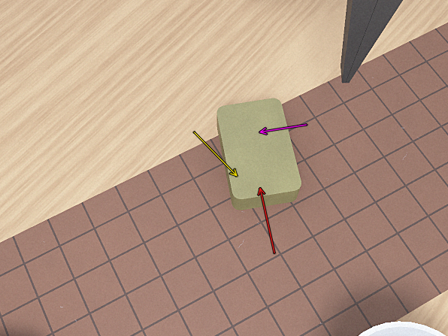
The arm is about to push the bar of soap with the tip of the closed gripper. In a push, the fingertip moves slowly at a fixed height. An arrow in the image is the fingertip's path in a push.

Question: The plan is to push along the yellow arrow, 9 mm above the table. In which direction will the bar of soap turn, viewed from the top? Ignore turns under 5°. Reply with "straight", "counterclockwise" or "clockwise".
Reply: counterclockwise
